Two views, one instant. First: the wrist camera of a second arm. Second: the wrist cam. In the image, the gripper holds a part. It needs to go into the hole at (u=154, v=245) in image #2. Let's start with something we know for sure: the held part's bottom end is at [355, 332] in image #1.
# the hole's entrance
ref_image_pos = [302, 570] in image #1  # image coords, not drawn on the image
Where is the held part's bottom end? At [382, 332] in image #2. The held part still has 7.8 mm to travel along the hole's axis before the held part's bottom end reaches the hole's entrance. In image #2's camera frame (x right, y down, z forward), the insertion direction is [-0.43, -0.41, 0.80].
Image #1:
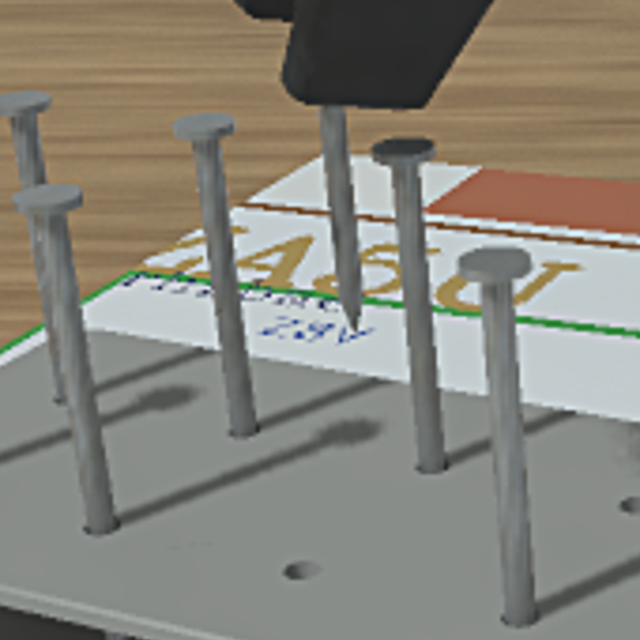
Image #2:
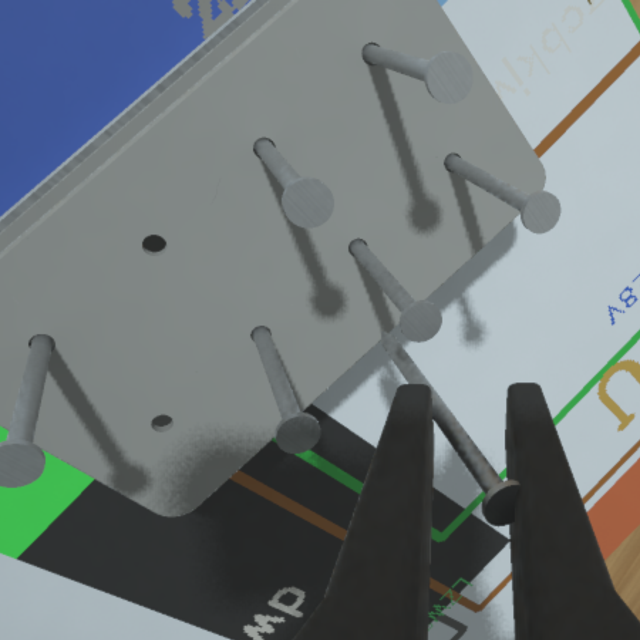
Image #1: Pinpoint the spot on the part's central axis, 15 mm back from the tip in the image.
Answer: [341, 201]
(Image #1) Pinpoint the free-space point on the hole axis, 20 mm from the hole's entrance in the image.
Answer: [278, 375]
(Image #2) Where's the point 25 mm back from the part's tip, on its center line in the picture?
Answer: [429, 398]
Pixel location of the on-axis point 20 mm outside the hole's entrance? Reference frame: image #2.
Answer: [159, 290]
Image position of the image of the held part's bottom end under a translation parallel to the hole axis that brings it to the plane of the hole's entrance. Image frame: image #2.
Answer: [370, 315]
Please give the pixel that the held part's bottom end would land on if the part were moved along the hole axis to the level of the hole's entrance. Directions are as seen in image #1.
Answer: [362, 398]
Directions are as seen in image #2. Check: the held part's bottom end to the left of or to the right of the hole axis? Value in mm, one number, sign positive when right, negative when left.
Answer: 28
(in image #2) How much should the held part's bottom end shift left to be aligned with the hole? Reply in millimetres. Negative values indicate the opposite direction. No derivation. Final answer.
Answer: 28
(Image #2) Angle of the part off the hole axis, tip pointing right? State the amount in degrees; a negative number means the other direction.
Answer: 0
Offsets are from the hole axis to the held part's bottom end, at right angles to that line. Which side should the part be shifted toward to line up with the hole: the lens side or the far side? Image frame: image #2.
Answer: the lens side
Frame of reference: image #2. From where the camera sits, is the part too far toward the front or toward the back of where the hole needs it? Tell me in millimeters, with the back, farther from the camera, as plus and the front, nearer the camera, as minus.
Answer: +27 mm
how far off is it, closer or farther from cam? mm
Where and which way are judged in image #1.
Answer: farther, 38 mm
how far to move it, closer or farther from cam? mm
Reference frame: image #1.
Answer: closer, 38 mm
